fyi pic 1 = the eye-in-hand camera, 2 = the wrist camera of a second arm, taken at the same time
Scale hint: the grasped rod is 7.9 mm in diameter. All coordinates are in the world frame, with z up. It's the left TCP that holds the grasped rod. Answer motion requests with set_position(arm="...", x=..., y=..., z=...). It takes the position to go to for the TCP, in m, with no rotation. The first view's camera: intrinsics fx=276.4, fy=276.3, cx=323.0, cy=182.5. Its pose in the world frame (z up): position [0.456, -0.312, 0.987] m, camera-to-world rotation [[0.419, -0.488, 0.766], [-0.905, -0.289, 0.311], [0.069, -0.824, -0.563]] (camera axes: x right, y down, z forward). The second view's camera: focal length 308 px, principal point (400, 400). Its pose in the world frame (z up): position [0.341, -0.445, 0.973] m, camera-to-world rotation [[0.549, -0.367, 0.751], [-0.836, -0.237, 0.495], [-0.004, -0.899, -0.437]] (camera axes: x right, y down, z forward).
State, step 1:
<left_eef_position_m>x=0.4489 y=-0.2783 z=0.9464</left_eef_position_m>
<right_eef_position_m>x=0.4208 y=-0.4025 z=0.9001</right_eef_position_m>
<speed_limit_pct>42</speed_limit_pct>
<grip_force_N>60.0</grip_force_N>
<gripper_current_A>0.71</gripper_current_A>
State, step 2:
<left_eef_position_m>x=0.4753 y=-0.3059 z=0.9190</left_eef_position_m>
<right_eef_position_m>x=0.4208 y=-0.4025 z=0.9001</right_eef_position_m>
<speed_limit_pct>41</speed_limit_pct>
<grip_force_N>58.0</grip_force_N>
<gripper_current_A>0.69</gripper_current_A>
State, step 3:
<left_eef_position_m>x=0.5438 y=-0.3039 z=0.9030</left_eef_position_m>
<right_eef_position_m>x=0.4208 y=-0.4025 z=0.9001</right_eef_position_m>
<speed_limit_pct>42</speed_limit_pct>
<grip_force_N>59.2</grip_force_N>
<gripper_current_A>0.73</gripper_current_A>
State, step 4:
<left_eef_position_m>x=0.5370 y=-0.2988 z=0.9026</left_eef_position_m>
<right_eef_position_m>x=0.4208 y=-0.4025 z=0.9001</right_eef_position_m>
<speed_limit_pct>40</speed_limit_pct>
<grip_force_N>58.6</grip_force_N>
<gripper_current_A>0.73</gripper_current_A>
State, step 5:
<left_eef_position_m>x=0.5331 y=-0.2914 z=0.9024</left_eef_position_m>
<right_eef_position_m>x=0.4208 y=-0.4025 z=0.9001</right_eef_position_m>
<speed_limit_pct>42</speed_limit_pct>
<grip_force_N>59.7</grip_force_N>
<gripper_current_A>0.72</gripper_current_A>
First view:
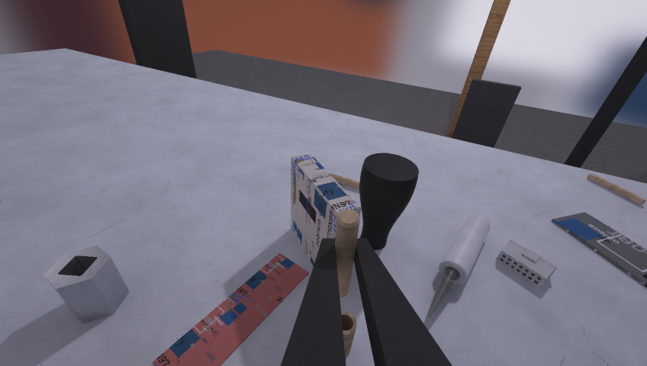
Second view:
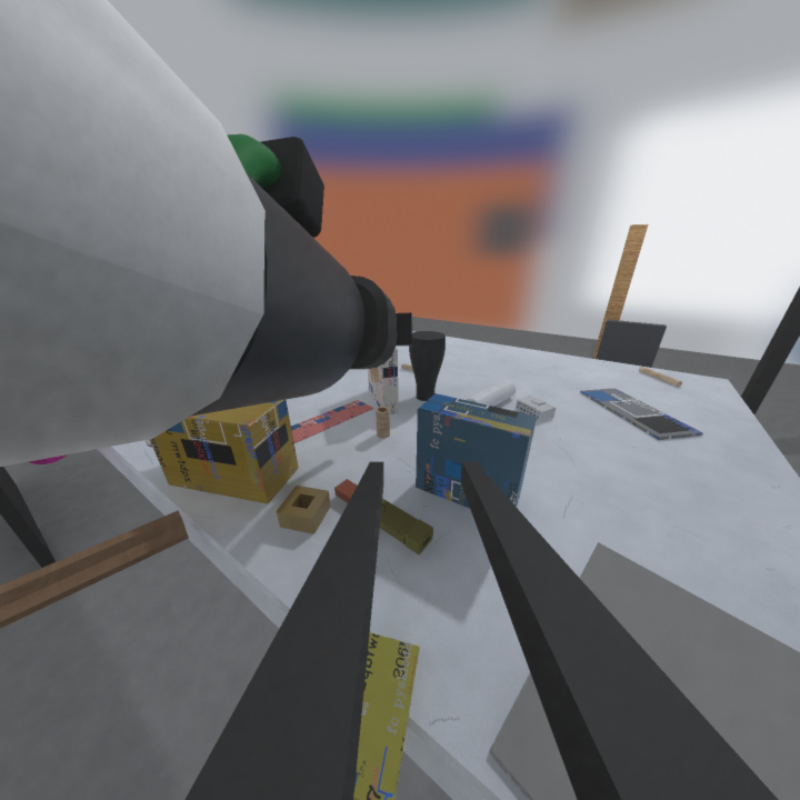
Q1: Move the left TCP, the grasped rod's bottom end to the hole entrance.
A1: set_position(arm="left", x=0.5344, y=-0.2963, z=0.8755)
